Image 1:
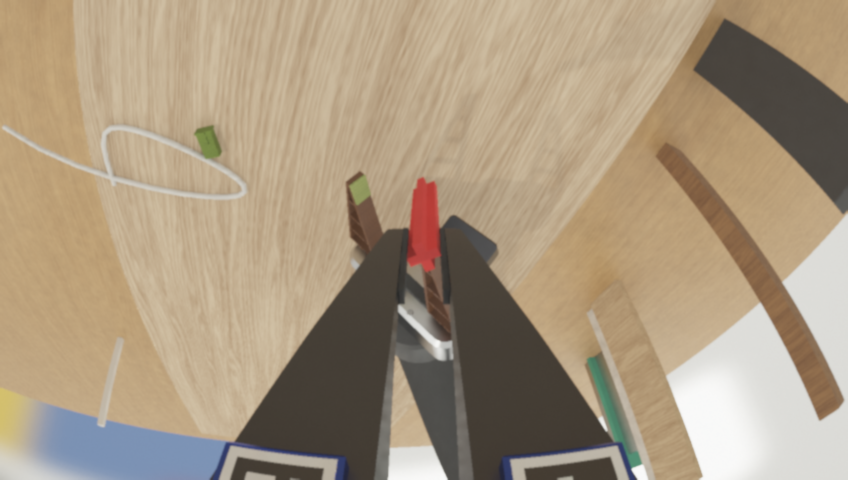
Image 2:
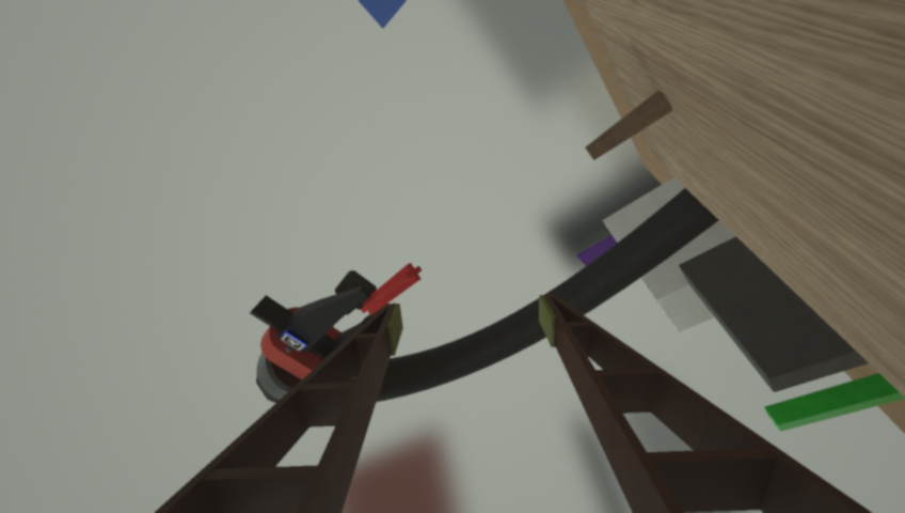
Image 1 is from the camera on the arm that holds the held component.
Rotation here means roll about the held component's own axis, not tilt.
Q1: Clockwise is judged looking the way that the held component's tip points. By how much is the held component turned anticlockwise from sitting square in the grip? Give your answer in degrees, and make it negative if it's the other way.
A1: 24

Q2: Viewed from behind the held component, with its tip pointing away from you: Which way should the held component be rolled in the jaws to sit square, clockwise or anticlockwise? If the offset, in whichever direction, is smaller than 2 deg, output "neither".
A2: Clockwise
